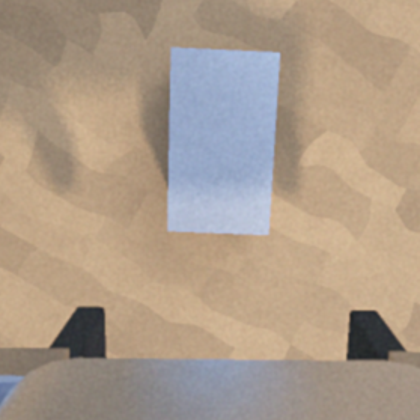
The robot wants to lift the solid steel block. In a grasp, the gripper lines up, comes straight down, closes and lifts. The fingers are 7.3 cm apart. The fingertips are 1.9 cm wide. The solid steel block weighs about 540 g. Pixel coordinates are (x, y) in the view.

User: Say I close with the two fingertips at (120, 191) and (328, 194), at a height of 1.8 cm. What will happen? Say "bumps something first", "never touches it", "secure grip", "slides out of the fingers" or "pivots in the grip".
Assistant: secure grip
